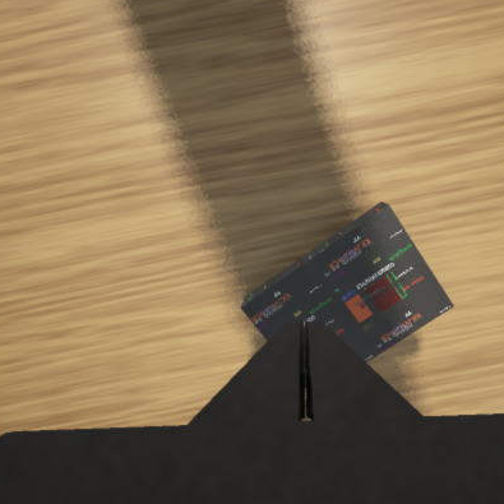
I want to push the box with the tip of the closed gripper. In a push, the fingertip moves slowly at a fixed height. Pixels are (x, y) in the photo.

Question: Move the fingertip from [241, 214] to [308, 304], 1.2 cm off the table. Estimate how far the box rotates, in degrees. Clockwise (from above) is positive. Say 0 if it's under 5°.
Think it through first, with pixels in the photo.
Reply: In the photo, it goes mostly down.
The center of mass is at [346, 301].
The push's line passes left of the center of mass.
Pushing down, left of the center of mass, turns it counterclockwise.
Answer: -21
